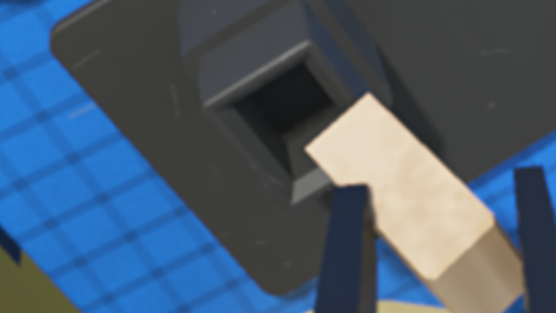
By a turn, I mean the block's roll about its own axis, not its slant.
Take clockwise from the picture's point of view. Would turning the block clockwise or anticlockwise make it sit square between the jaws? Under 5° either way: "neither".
Clockwise
